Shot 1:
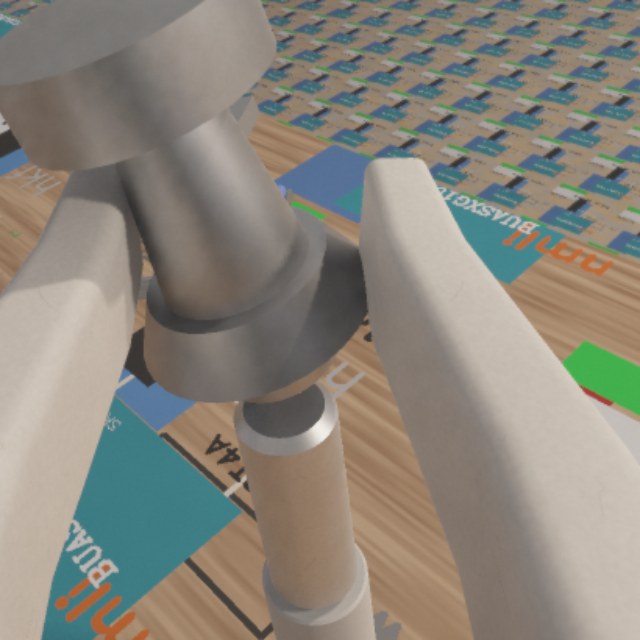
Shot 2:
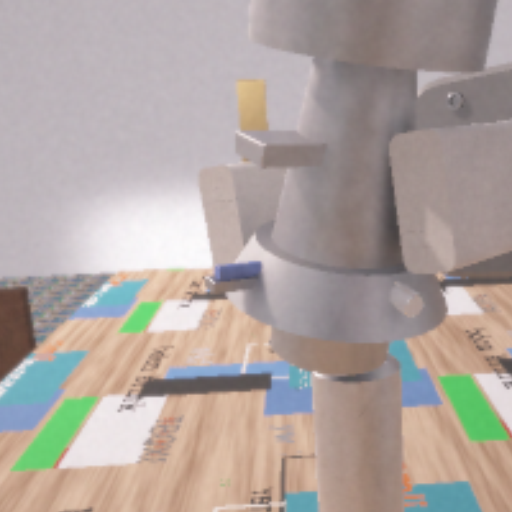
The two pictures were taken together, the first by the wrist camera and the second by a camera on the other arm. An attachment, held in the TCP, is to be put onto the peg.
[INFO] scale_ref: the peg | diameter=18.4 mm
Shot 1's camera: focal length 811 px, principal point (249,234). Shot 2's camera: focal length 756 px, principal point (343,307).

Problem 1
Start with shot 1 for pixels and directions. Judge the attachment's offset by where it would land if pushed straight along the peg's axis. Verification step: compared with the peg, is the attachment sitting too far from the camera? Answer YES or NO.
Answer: YES
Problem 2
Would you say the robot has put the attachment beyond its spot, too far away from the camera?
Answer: Yes
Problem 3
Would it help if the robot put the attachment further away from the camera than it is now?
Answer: No
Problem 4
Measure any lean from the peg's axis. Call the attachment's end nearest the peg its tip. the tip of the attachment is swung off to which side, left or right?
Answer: right
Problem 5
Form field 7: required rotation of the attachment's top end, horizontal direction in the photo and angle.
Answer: Right, 12.3°
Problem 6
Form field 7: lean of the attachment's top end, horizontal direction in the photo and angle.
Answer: Left, 12.3°
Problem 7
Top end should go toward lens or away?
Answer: toward
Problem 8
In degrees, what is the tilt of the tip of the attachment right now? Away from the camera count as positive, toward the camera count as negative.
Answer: -2.2°
